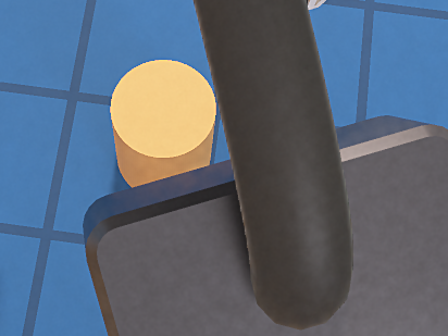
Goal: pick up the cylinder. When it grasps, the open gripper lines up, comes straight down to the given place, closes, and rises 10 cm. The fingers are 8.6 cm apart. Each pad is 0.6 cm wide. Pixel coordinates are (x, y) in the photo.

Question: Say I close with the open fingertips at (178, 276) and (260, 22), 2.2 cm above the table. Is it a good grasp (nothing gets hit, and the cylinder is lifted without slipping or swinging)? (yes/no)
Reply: no
